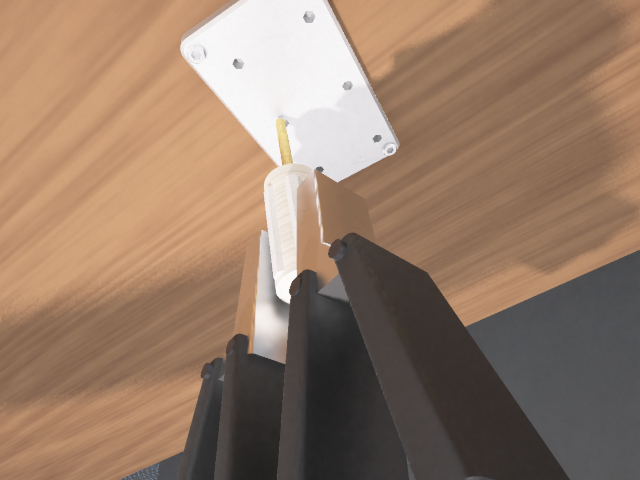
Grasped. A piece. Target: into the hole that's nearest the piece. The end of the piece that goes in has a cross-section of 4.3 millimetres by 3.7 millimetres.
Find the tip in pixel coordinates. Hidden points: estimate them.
[280, 121]
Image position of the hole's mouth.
[283, 123]
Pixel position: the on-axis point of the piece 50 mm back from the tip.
[294, 203]
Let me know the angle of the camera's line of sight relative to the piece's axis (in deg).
34 degrees
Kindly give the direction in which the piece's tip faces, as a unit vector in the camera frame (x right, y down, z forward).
[-0.16, -0.75, 0.64]
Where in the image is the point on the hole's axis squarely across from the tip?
[284, 127]
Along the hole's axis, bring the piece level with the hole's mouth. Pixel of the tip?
[279, 117]
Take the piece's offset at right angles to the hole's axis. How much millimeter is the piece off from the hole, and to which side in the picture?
1.4 mm to the left
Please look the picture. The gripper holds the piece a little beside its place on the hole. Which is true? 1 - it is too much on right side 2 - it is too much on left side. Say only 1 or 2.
2
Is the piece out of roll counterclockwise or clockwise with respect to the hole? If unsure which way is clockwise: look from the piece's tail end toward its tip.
Counterclockwise
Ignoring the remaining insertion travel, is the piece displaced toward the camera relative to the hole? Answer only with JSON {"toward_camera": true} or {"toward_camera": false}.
{"toward_camera": true}
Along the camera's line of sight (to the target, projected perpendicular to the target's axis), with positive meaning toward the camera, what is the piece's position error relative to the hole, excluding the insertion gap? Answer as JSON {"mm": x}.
{"mm": 3.3}
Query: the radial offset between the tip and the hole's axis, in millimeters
3.6 mm
